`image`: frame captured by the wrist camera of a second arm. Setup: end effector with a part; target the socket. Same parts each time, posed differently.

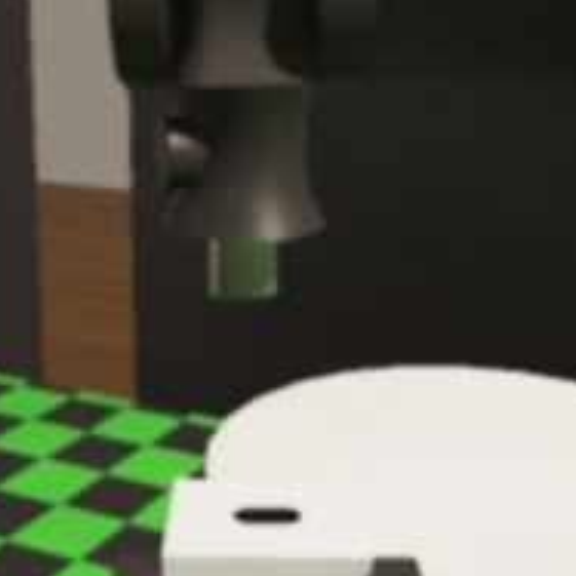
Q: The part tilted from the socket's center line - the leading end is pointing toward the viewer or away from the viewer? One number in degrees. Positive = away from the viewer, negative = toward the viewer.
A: 0

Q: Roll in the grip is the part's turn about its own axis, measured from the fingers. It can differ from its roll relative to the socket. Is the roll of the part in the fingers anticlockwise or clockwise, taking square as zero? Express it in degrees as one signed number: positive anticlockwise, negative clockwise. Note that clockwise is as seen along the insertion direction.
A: 17

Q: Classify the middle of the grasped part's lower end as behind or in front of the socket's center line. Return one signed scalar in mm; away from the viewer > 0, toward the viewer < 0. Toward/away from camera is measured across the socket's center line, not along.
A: -1.1
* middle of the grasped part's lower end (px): [243, 293]
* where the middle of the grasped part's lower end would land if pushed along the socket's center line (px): [244, 520]
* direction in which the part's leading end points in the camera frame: [0.00, 0.98, 0.19]

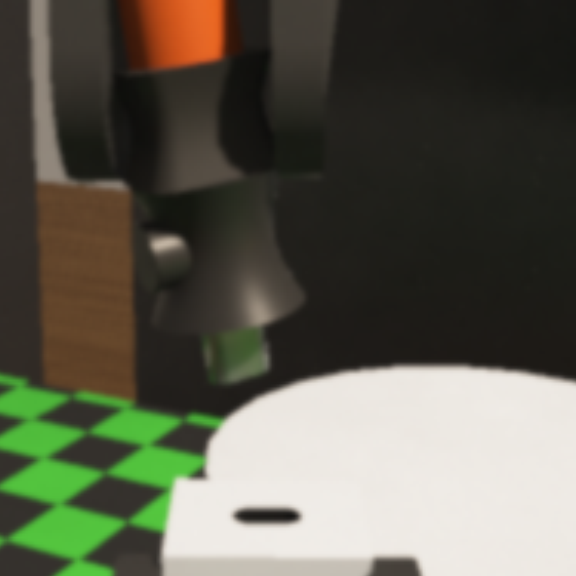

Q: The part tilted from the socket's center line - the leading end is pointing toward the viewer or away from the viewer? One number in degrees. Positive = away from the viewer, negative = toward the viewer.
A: 0

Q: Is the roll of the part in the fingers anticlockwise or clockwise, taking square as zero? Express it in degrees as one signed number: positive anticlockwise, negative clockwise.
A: 27

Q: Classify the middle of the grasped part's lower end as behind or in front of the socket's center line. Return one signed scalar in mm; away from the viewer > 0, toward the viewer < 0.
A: 2.1
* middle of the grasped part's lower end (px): [239, 373]
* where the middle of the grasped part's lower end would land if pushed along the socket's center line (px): [240, 506]
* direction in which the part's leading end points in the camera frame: [0.15, 0.97, 0.19]

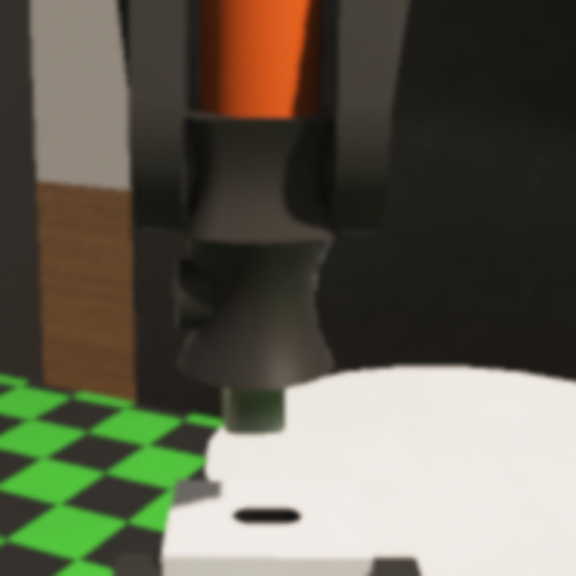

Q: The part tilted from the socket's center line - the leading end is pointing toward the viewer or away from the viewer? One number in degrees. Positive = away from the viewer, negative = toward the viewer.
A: 0

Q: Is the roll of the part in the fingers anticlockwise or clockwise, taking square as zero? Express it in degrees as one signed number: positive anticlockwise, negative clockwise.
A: 7

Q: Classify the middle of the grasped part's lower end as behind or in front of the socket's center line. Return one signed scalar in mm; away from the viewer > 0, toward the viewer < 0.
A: -0.1
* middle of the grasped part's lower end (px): [254, 429]
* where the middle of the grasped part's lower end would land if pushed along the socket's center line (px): [254, 516]
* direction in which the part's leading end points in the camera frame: [-0.02, 0.98, 0.19]

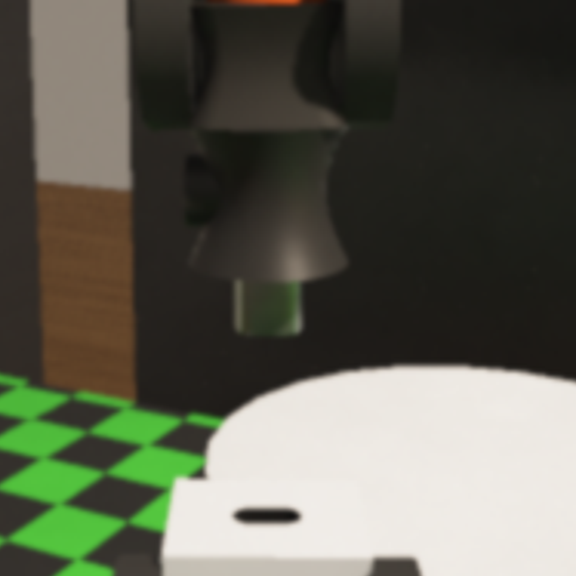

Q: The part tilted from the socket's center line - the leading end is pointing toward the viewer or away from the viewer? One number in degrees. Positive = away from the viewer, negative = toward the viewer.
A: 0

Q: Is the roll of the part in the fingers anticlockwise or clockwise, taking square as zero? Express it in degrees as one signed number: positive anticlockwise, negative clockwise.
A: 0

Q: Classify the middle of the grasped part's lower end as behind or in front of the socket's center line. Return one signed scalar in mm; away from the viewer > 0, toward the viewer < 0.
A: 0.2
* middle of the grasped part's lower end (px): [268, 330]
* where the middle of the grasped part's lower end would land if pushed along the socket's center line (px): [268, 514]
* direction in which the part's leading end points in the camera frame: [0.01, 0.98, 0.18]

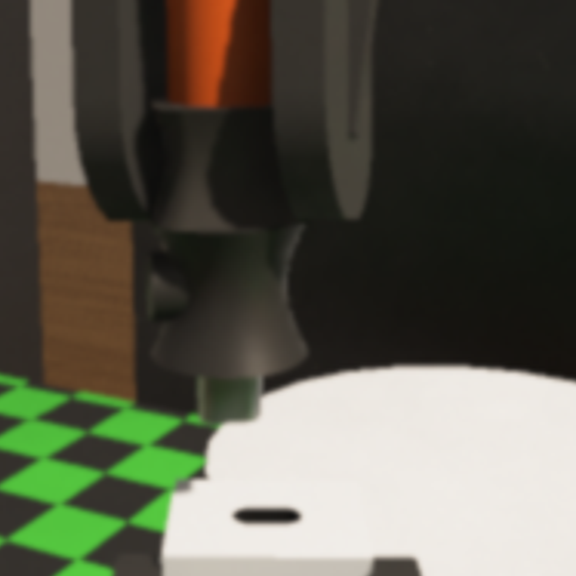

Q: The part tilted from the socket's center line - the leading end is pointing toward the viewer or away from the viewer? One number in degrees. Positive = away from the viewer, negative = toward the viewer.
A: 0

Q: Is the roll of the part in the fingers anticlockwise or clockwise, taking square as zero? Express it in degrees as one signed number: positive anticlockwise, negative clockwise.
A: 25

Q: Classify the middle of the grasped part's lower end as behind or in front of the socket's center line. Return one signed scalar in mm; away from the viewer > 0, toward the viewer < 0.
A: 0.8
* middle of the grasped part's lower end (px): [229, 417]
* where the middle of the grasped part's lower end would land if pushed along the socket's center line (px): [230, 512]
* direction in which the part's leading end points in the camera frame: [0.00, 0.98, 0.19]

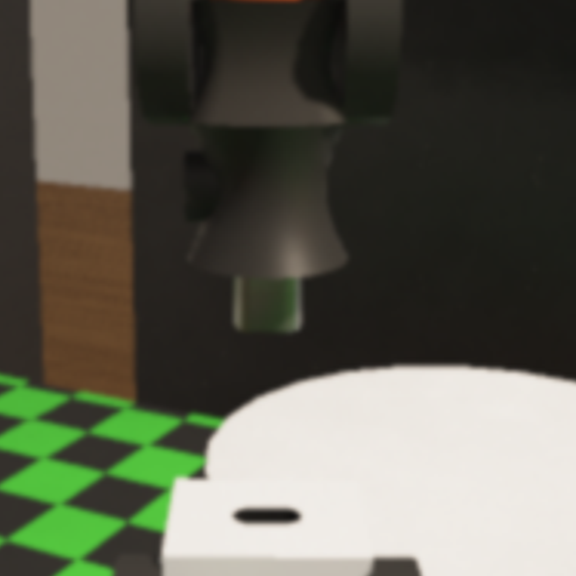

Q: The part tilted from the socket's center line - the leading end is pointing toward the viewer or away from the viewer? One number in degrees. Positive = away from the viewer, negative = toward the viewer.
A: 0

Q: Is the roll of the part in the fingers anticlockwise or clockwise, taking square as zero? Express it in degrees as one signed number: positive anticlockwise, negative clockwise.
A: 0

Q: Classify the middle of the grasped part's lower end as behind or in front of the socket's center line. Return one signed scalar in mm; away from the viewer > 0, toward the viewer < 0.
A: 0.0
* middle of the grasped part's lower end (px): [267, 326]
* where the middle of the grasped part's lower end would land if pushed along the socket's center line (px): [267, 515]
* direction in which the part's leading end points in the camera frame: [0.00, 0.98, 0.19]

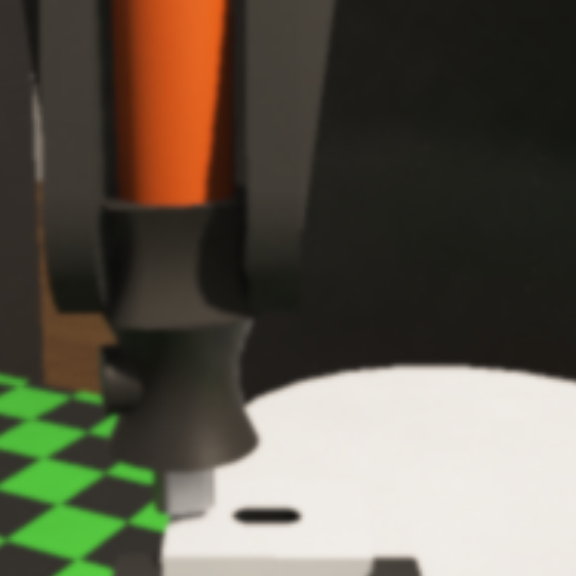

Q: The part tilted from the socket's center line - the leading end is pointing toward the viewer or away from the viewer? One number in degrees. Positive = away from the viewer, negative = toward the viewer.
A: -1

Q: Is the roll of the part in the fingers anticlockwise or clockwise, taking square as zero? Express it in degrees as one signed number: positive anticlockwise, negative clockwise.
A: 14

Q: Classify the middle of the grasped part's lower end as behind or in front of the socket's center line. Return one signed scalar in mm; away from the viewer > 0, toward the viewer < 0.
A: 0.0
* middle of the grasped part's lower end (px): [185, 506]
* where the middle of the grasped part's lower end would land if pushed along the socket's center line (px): [185, 517]
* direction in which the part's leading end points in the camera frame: [0.01, 0.98, 0.17]

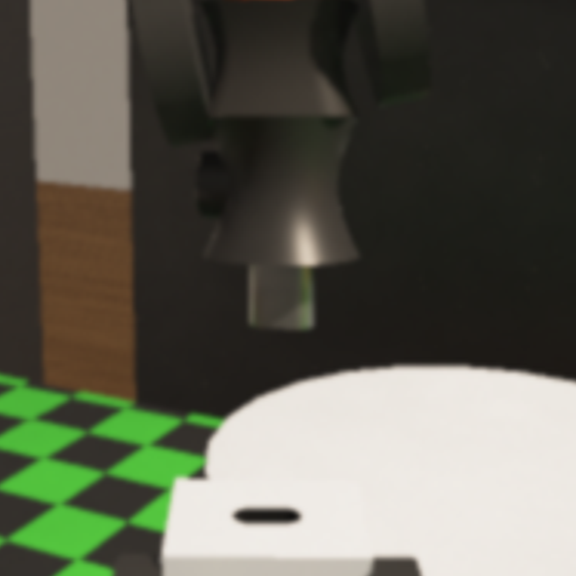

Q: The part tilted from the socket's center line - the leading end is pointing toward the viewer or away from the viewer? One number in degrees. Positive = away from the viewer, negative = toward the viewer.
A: -8

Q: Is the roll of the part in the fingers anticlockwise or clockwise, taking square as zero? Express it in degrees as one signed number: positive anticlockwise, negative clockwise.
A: -11

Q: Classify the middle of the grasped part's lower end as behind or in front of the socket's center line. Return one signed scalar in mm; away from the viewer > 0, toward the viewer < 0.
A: 1.8
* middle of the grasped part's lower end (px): [281, 326]
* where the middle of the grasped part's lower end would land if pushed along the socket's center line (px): [280, 507]
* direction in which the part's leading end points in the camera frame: [0.00, 1.00, 0.05]
